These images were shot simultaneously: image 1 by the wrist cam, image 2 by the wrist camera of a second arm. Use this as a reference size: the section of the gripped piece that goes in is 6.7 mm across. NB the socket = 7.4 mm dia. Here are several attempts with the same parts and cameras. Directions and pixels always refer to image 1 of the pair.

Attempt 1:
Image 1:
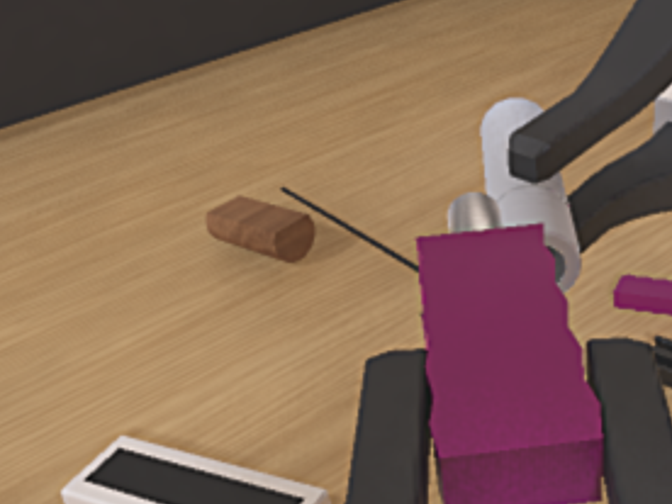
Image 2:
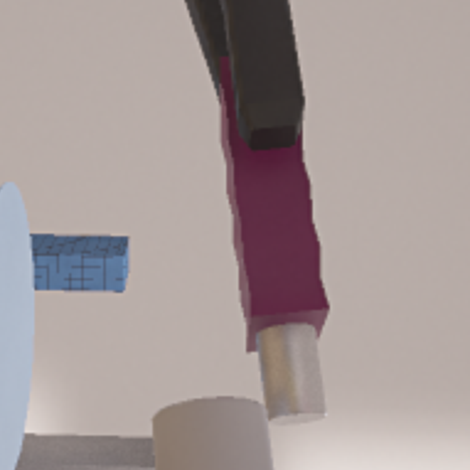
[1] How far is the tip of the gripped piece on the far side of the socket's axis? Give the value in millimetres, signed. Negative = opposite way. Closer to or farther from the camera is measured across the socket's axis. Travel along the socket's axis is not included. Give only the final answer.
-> -9.9

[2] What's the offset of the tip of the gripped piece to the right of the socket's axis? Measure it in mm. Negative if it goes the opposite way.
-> -7.4

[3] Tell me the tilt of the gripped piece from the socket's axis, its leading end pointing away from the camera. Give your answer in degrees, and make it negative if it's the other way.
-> -1

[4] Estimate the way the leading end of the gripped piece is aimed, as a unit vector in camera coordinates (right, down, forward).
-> [-0.08, -0.48, 0.87]

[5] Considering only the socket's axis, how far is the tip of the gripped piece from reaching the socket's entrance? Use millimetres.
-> 0.4 mm

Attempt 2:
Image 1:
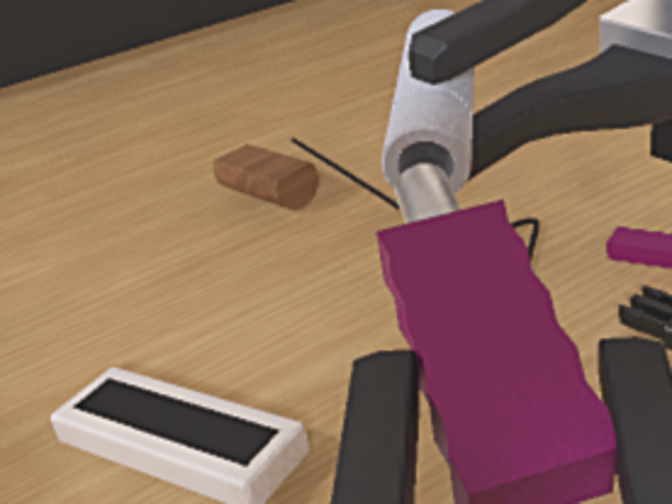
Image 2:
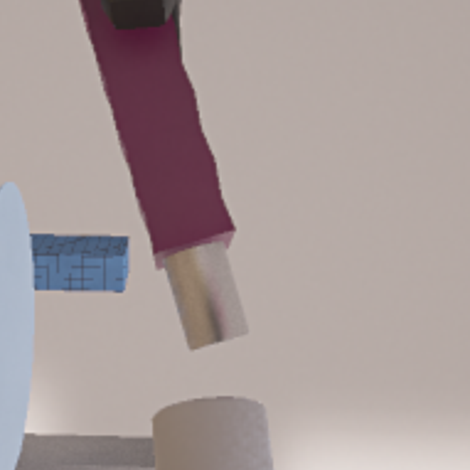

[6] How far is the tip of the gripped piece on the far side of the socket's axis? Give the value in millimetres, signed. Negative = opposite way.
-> -1.9

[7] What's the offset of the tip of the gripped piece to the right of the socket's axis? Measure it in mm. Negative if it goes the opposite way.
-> -0.4

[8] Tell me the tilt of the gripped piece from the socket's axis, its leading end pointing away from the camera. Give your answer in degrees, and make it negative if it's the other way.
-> -7

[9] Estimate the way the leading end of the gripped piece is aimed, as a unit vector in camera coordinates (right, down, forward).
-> [-0.29, -0.62, 0.73]

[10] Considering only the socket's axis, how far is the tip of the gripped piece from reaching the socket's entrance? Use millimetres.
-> 7.3 mm

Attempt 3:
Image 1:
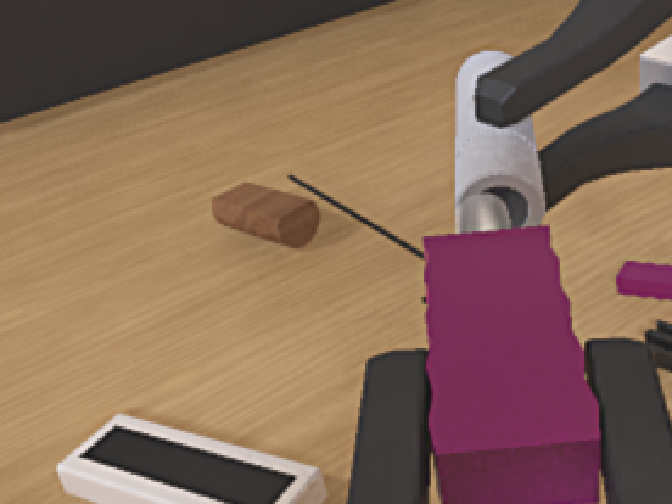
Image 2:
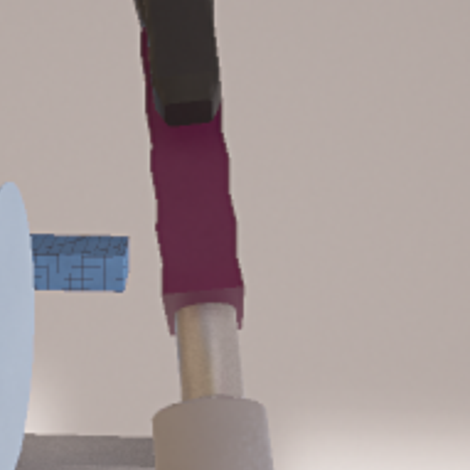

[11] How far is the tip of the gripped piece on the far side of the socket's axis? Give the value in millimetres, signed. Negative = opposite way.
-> -0.6

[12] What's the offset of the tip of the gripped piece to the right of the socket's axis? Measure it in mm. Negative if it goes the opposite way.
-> -2.4

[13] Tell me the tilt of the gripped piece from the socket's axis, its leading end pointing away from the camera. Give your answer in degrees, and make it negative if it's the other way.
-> 0

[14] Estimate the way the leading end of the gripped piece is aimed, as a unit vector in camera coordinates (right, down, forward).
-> [-0.05, -0.47, 0.88]

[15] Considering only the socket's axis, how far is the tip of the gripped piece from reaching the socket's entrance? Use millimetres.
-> 1.5 mm

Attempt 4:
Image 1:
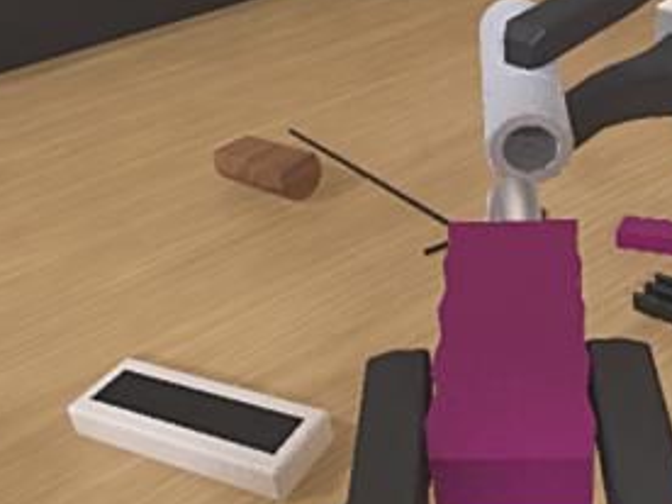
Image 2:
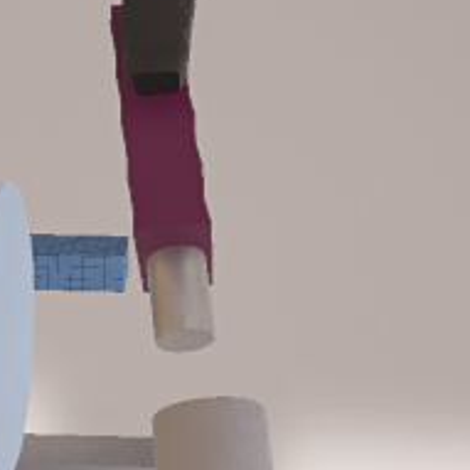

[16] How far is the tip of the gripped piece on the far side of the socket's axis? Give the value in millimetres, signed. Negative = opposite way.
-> 1.5

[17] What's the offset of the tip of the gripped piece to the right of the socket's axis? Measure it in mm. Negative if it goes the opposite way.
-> -2.7

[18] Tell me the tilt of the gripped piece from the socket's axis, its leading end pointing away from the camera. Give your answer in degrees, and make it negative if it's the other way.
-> -2

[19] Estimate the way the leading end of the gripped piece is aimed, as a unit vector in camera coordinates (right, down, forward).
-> [0.06, -0.54, 0.84]

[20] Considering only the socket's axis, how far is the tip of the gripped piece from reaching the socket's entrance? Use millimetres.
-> 8.8 mm

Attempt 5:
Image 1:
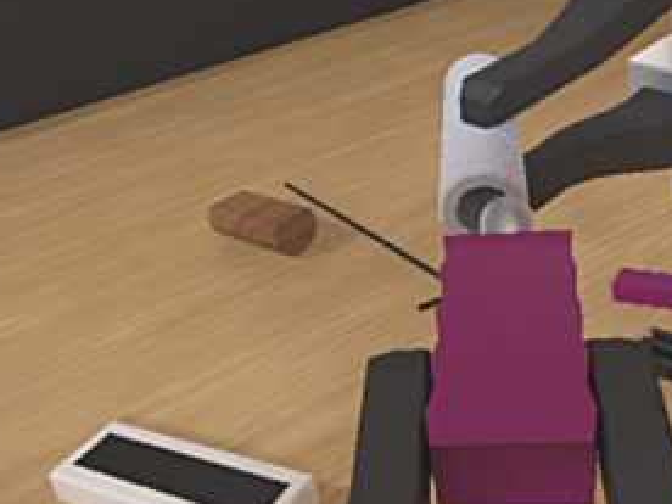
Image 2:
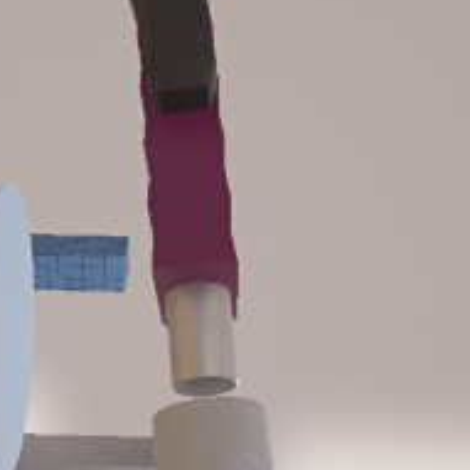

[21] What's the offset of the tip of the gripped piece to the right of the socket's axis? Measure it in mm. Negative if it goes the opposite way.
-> 2.9

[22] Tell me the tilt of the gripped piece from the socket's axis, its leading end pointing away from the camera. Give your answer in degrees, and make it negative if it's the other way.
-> 1

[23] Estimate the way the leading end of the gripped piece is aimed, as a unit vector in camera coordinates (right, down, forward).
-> [0.04, -0.45, 0.89]

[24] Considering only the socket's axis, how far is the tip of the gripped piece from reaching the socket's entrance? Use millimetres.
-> 1.8 mm
